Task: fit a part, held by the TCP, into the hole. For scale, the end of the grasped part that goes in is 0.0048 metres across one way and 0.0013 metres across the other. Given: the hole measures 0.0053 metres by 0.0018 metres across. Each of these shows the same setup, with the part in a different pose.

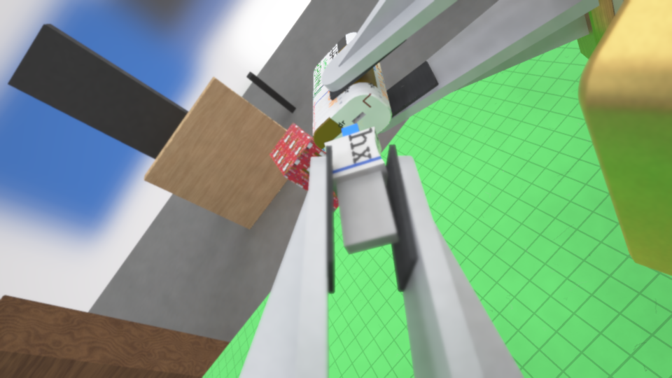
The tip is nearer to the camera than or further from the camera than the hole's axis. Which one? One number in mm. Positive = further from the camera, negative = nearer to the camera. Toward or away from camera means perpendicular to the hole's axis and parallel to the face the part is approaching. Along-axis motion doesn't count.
-8.2
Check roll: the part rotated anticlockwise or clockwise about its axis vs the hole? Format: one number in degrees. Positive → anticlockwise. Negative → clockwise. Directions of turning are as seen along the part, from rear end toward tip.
-28
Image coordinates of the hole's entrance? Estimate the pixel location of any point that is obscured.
(358, 117)
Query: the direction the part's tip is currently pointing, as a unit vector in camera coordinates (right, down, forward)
[-0.09, -0.75, 0.65]

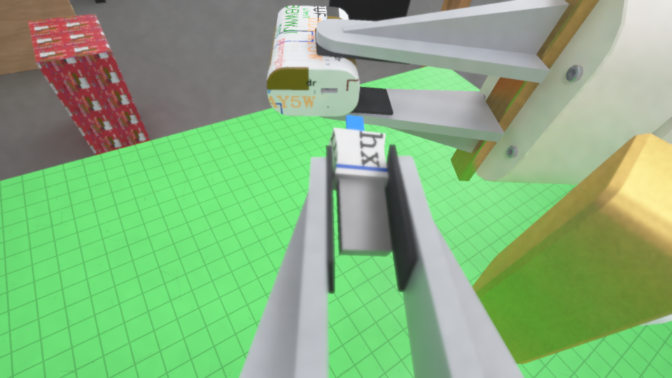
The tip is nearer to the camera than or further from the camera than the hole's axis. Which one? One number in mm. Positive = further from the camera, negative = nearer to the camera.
-1.1
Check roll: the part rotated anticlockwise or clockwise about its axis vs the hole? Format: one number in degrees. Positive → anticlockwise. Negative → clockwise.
-9
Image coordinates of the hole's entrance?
(329, 90)
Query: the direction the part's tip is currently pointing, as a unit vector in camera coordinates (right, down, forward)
[-0.04, -0.87, 0.48]
